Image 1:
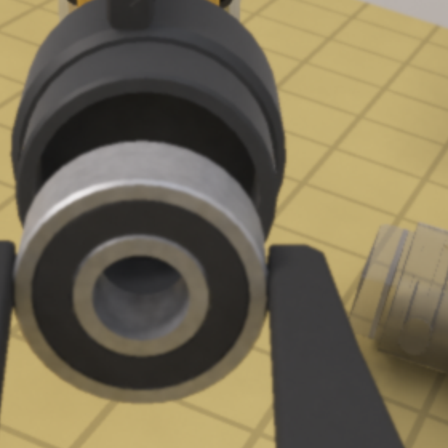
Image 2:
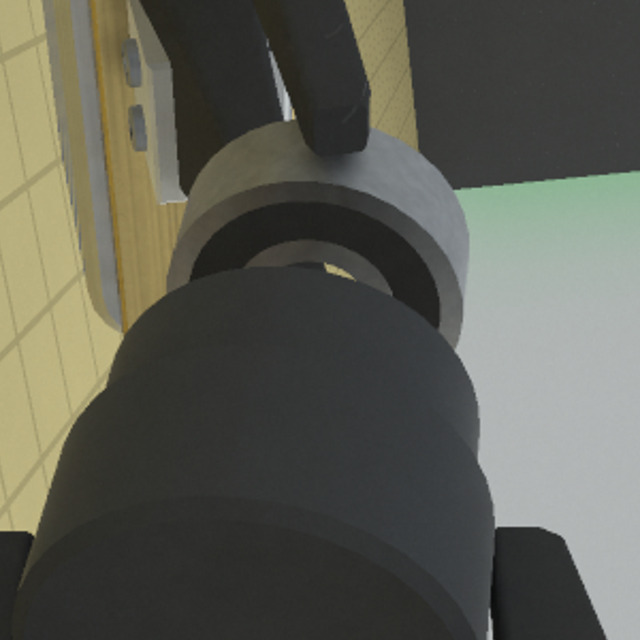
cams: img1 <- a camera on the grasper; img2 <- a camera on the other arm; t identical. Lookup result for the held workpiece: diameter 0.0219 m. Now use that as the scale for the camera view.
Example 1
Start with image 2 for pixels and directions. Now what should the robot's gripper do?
It's lined up and straight, so push it straight in.
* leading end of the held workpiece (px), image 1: (143, 254)
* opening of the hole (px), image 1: (146, 198)
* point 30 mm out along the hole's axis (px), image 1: (137, 361)
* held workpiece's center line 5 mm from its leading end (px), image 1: (141, 280)
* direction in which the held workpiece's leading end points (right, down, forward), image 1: [-0.03, -0.48, 0.88]
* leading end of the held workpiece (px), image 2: (313, 308)
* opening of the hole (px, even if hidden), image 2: (293, 414)
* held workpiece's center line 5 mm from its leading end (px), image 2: (321, 266)
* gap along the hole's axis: 11.8 mm
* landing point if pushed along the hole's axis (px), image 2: (293, 414)
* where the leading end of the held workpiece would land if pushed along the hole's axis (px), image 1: (146, 198)
